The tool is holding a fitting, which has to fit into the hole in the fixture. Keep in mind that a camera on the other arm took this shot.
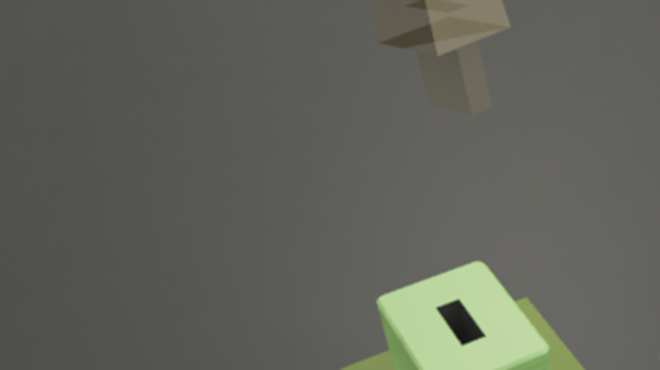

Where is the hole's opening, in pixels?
(460, 321)
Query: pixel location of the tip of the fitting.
(460, 106)
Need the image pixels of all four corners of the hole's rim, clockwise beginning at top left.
(435, 307), (459, 298), (486, 336), (461, 346)
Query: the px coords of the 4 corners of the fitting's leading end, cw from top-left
(430, 104), (449, 96), (492, 107), (472, 116)
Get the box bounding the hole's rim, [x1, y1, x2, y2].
[435, 298, 486, 346]
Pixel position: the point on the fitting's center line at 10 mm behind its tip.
(438, 12)
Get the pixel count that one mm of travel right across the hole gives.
7.6
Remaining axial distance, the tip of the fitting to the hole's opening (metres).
0.0305 m
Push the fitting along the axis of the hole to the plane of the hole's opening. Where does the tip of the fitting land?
(489, 309)
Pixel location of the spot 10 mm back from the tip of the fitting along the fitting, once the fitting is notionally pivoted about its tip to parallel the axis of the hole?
(448, 18)
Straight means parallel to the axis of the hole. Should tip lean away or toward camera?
away
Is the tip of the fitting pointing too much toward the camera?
Yes
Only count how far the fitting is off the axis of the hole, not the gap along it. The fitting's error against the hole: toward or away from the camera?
Away
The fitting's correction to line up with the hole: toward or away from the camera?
Toward
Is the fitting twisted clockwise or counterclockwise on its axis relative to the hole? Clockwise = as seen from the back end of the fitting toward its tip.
Counterclockwise
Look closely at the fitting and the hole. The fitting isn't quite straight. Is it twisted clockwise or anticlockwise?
anticlockwise
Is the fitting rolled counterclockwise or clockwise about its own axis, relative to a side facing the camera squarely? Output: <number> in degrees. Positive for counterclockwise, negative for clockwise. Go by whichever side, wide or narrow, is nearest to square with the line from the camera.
33
